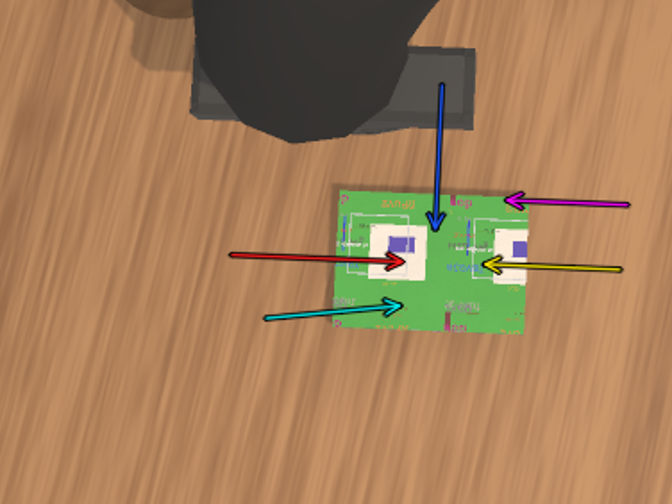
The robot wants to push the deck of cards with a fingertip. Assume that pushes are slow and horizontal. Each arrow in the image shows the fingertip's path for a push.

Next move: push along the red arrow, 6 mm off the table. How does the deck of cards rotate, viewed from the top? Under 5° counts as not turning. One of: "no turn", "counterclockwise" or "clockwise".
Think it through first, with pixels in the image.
The push goes from [231, 254] to [402, 261].
In the image, it goes mostly right.
The center of mass is at [432, 262].
The push's line passes through the center of mass.
Pushing right, through the center of mass, slides it with almost no turn.
Answer: no turn
